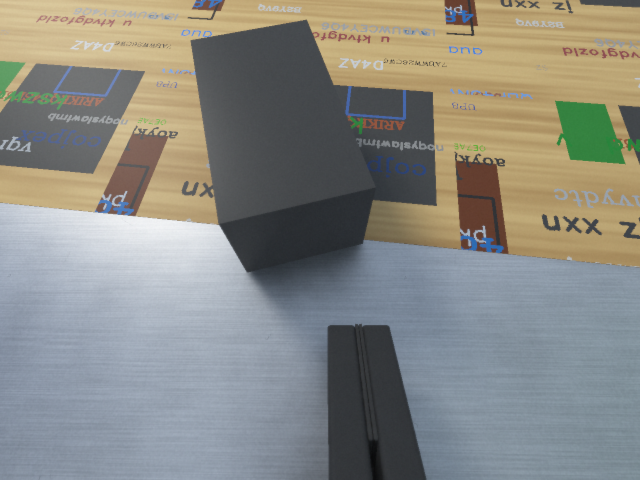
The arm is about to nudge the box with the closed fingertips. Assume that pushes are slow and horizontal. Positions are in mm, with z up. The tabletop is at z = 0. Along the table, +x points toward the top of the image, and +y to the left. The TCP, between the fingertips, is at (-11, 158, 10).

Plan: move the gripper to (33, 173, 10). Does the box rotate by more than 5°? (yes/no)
no

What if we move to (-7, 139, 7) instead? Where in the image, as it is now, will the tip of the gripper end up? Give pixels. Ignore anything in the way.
(411, 340)
